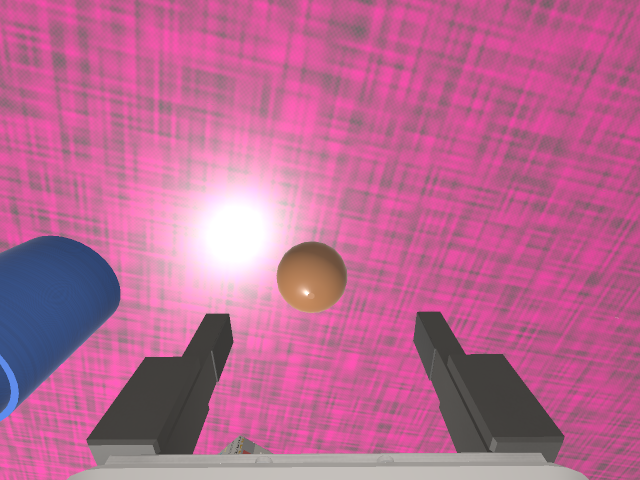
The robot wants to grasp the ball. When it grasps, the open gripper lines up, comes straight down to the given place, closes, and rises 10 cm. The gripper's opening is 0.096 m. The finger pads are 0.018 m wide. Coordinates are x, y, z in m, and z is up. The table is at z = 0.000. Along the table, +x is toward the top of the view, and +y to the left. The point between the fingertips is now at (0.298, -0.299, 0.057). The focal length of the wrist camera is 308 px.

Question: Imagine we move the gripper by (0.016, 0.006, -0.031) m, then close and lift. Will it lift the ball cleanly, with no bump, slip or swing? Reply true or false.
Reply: true

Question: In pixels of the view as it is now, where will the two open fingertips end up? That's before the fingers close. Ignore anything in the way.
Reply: (232, 273) and (393, 271)
